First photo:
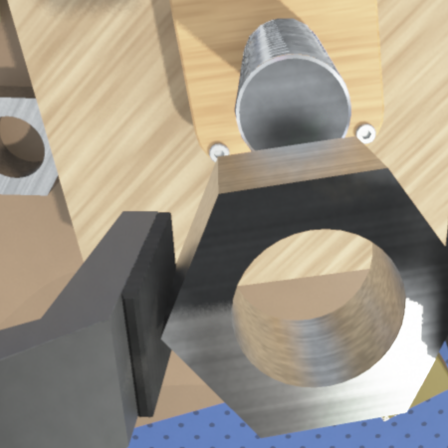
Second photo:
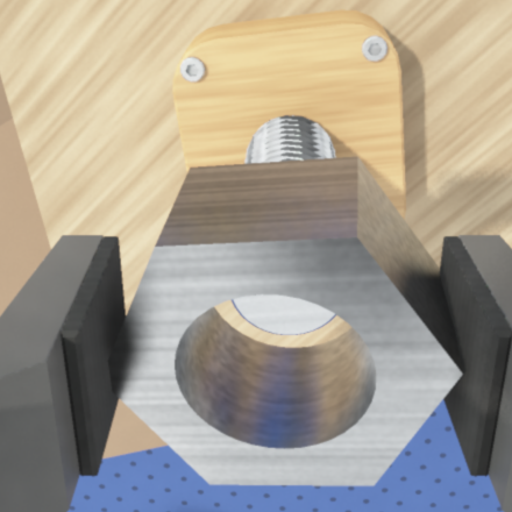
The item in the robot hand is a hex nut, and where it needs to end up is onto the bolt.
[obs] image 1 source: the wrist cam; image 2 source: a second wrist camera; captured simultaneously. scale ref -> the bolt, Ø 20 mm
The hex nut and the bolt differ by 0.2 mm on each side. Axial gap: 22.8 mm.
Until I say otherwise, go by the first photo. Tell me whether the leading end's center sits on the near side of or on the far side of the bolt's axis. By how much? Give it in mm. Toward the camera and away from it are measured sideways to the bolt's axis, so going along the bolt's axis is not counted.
far side, 14.5 mm
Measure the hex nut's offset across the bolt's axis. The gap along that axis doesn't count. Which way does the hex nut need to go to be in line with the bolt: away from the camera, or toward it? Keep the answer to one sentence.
It needs to go toward the camera.
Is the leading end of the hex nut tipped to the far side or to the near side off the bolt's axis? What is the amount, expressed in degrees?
far side, 3°
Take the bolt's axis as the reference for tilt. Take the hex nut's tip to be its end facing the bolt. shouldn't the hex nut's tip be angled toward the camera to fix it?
yes
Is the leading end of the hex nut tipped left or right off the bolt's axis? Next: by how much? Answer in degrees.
left, 5°
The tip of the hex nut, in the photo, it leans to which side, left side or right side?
left
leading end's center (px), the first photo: (301, 255)
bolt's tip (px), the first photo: (294, 114)
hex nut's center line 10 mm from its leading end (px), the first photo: (311, 286)
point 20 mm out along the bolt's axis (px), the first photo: (300, 149)
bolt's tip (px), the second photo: (288, 287)
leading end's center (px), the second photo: (288, 281)
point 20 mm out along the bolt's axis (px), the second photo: (286, 365)
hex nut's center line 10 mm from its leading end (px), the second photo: (280, 333)
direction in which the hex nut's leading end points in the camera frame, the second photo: [0.11, -0.53, 0.84]
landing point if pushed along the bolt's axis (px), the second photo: (289, 202)
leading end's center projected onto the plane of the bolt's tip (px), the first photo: (294, 196)
